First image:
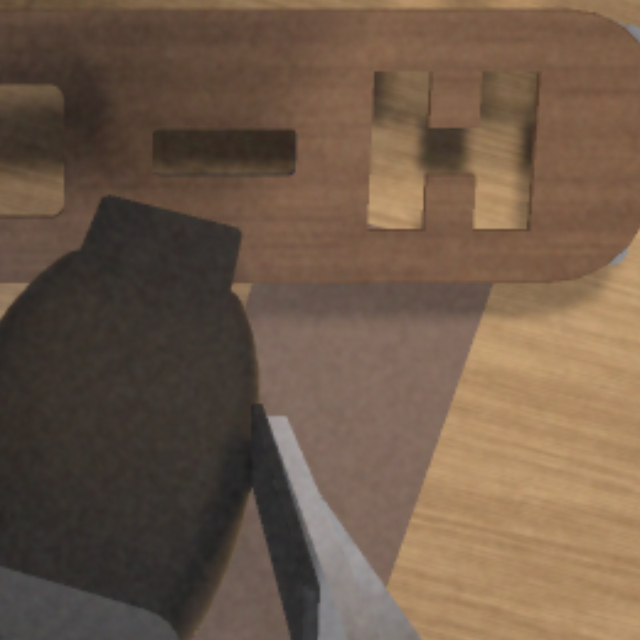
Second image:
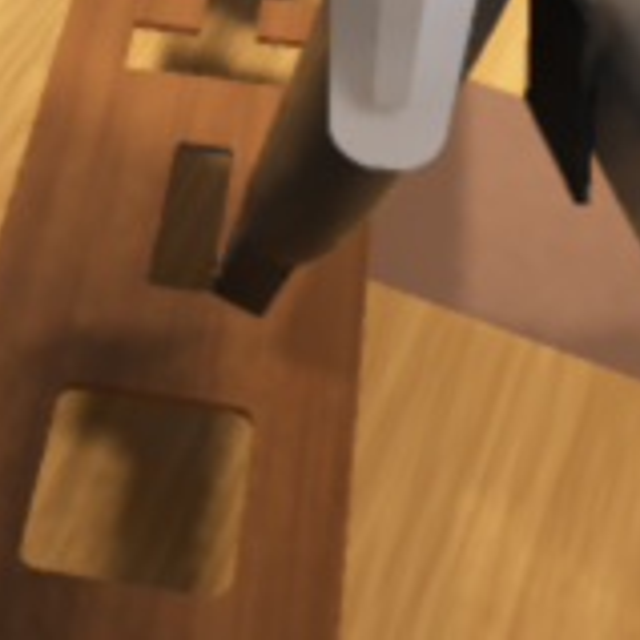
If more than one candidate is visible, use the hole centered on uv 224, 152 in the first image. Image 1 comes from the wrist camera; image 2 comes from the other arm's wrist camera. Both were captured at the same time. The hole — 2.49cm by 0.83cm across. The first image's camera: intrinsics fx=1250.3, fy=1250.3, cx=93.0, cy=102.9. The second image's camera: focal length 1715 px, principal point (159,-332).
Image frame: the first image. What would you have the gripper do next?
Swing the held part's tail end 17° right and 11° closer to the camera, pivoting on its tip. Twist it 11° counterclockwise, as seen from its tail end. Shift the held part 13 mm right and 7 mm closer to the camera. Then push it straight in.
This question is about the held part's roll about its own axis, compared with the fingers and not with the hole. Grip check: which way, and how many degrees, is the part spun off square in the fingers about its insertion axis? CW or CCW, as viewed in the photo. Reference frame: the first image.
CW 9°
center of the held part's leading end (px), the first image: (169,228)
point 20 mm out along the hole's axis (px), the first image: (237,180)
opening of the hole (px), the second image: (192,213)
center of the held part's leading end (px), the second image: (264,226)
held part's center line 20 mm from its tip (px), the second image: (312,150)
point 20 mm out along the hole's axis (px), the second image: (195,104)
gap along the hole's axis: 11 mm
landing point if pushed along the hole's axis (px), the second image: (261,285)
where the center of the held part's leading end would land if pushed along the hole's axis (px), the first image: (165,210)
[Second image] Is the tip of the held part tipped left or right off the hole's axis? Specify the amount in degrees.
left, 14°
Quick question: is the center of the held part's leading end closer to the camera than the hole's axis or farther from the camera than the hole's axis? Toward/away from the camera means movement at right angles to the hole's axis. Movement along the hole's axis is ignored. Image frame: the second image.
closer
